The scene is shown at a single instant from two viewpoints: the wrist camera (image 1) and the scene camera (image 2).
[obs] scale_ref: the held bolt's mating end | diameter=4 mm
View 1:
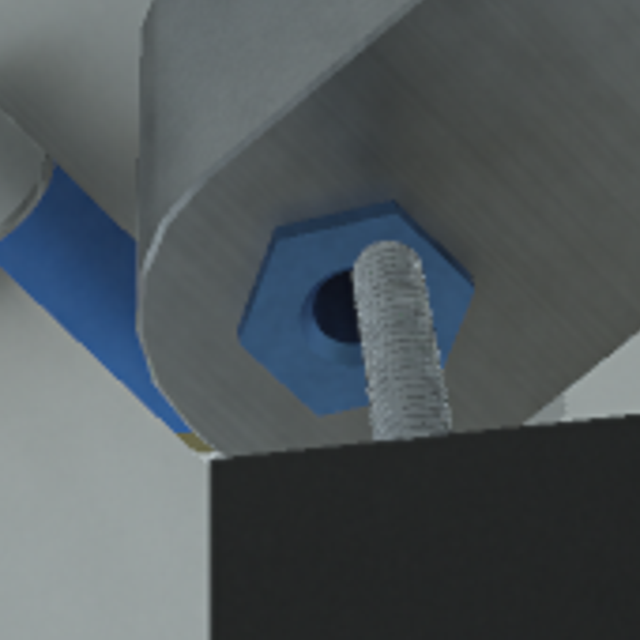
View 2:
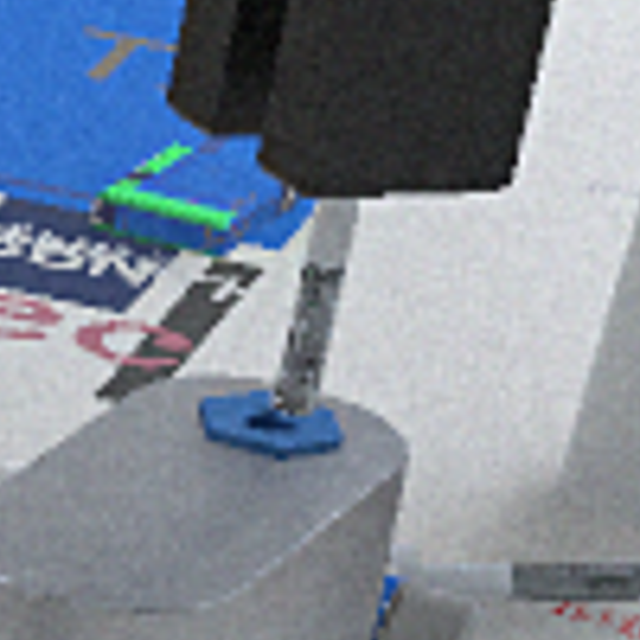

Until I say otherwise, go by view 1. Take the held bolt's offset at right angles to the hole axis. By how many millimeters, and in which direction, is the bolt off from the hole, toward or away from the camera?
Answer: 5 mm toward the camera
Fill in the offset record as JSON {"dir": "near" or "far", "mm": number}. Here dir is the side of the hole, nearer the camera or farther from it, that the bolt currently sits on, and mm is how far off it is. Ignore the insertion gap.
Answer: {"dir": "near", "mm": 5}
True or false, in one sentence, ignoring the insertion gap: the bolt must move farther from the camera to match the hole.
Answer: True, it must move farther from the camera.
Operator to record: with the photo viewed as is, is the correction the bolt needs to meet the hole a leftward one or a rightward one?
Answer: Leftward
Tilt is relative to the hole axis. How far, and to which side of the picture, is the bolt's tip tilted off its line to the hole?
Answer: 2° to the right
